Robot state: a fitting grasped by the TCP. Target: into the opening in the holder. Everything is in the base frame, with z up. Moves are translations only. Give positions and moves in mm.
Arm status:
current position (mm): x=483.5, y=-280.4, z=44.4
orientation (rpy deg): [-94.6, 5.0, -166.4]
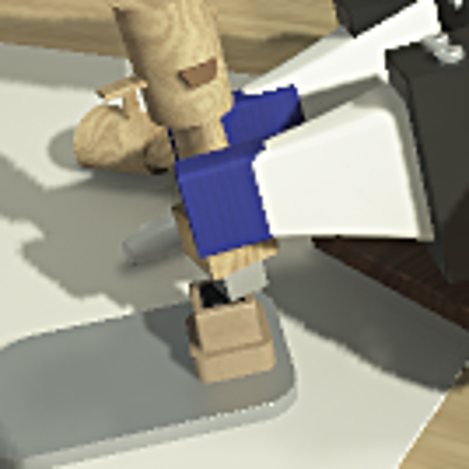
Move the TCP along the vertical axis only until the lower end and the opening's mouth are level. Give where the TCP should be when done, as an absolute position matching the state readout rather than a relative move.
x=483.5, y=-280.4, z=43.6

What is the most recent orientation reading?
[-94.6, 5.0, -166.4]

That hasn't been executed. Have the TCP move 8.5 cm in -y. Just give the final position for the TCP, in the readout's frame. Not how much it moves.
x=483.5, y=-365.4, z=44.4
